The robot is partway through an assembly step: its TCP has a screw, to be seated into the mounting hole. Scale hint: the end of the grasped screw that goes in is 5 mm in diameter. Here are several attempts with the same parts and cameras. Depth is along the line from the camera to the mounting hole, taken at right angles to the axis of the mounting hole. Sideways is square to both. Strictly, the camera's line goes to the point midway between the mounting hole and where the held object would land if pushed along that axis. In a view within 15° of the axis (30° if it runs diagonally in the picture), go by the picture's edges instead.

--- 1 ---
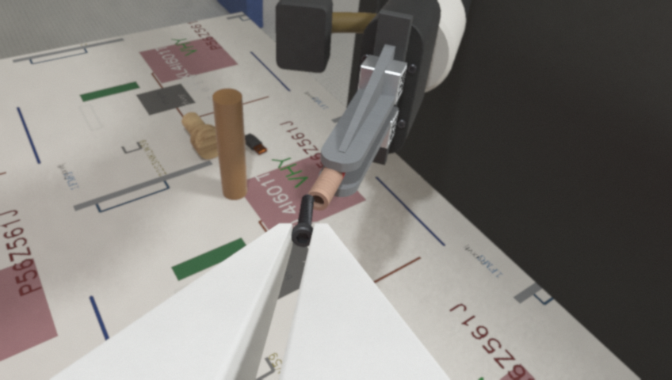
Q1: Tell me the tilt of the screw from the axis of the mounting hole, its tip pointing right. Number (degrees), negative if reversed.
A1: -11
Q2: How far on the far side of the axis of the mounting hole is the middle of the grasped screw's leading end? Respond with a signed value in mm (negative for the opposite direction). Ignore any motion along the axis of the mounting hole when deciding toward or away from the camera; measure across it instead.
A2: -2.5
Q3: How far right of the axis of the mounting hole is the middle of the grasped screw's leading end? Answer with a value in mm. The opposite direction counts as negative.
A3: -3.5

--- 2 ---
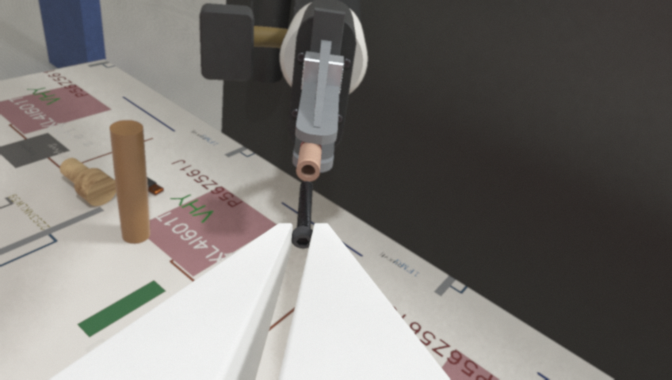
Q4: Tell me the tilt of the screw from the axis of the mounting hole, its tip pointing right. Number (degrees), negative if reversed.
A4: -2
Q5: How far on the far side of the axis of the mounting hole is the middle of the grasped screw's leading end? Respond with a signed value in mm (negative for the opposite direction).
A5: 0.2

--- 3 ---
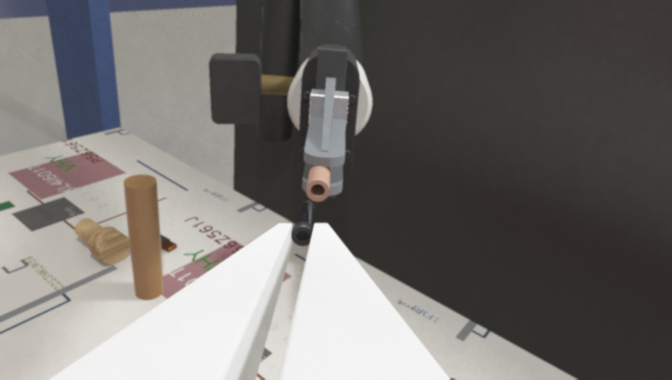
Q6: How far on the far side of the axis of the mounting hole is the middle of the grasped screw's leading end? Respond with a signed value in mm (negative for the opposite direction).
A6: 3.8
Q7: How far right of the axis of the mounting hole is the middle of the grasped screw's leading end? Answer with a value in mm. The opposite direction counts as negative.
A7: -3.0
